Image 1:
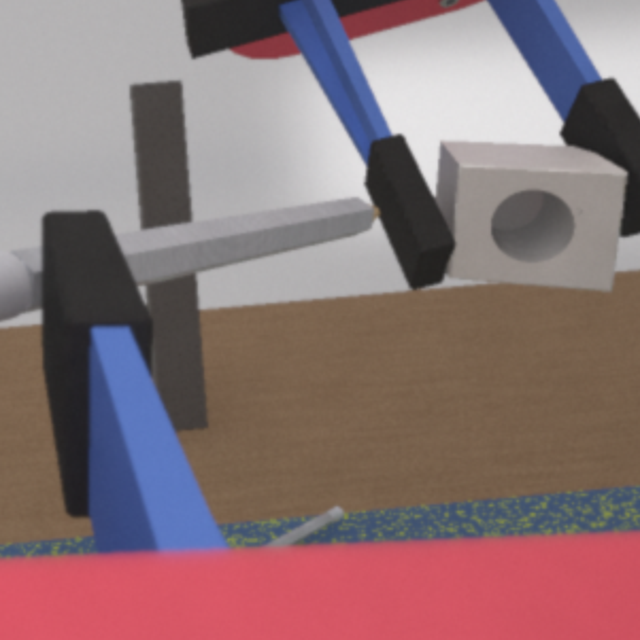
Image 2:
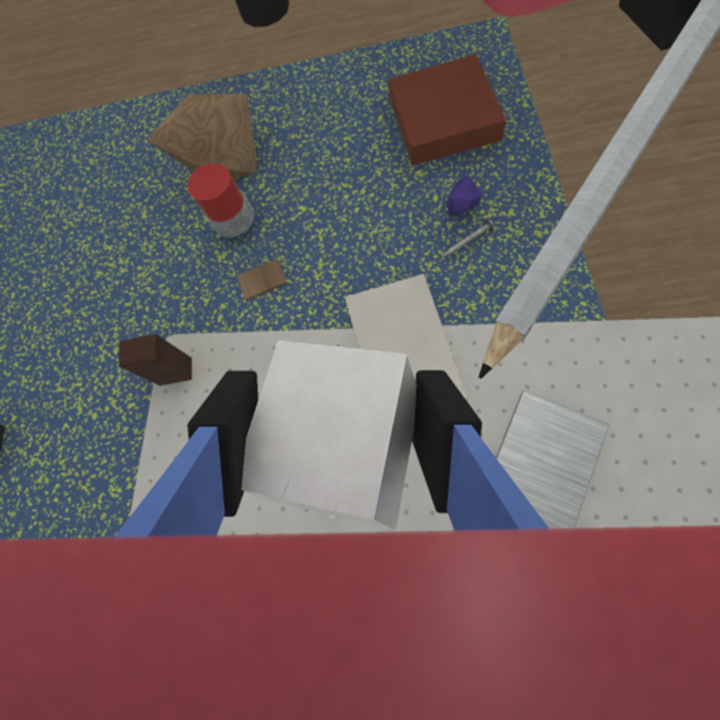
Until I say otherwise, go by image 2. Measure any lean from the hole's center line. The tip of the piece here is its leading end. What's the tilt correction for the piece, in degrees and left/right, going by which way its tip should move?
22° right
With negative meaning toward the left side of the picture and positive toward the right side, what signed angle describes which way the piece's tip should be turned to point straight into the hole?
+22°
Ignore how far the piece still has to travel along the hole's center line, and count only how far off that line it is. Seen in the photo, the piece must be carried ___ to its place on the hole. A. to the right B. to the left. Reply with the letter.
B
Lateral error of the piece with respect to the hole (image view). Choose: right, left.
Right
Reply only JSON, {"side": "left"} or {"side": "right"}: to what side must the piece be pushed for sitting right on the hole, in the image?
{"side": "left"}
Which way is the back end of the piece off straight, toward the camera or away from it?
Toward the camera, by 11°.
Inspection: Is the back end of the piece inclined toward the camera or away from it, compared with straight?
The back end is inclined 11° toward the camera.
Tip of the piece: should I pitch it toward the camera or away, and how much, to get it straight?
Toward, 11°
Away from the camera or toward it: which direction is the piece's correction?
Away from the camera.
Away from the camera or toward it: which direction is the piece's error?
Toward the camera.
